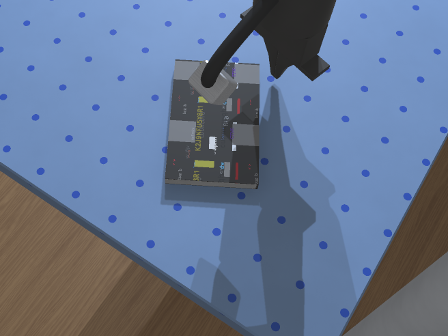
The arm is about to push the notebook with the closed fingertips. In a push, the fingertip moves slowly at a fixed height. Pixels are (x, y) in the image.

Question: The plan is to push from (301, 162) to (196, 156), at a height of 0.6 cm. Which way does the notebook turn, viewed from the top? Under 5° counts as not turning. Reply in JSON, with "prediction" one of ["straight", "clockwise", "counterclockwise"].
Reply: {"prediction": "clockwise"}
